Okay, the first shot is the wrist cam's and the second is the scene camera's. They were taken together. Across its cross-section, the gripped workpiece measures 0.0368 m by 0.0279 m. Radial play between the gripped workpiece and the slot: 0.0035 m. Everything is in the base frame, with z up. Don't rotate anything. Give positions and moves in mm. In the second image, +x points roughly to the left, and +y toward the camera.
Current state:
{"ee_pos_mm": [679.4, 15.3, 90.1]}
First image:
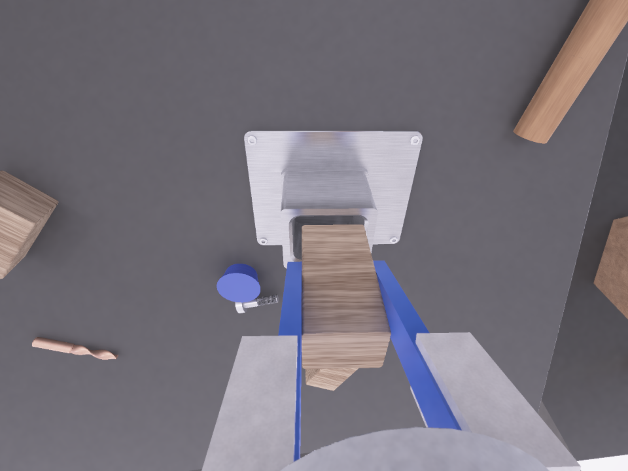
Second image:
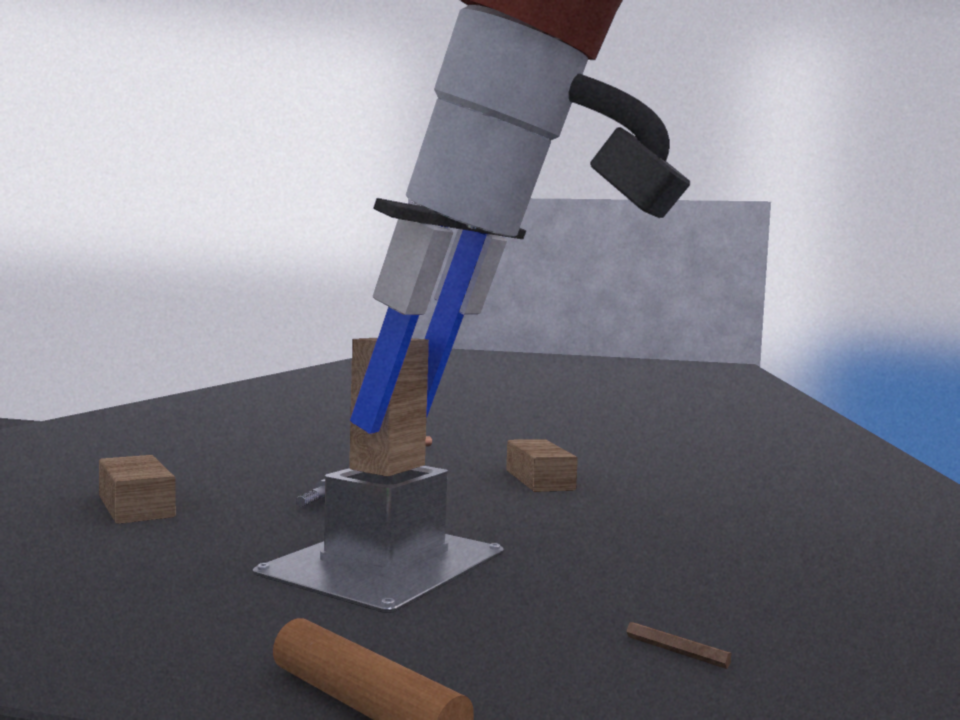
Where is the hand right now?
[679.4, 15.3, 90.1]
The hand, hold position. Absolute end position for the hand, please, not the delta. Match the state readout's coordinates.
[679.4, 15.3, 90.1]
